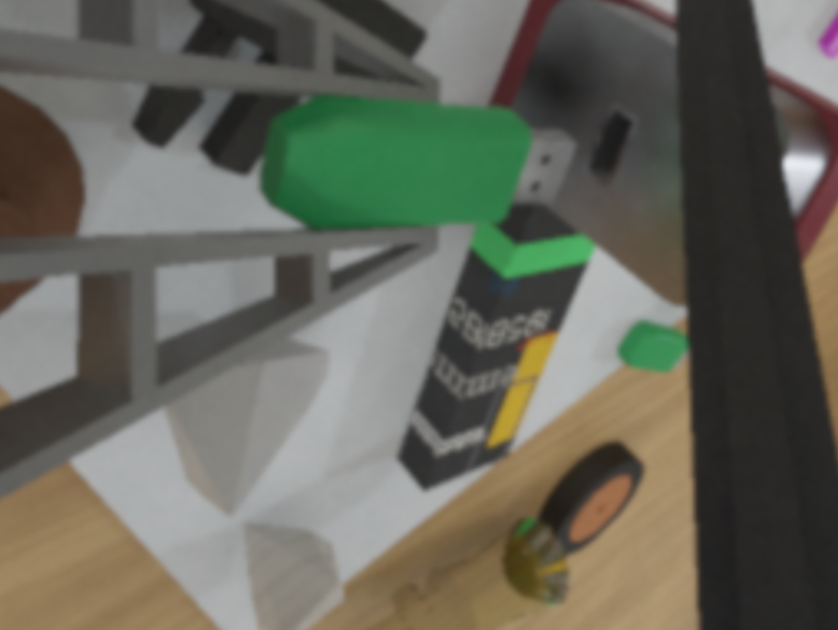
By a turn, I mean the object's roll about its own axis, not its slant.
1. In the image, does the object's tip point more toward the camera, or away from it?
away
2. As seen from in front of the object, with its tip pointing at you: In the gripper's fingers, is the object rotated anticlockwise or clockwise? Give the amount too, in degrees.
30 degrees anticlockwise
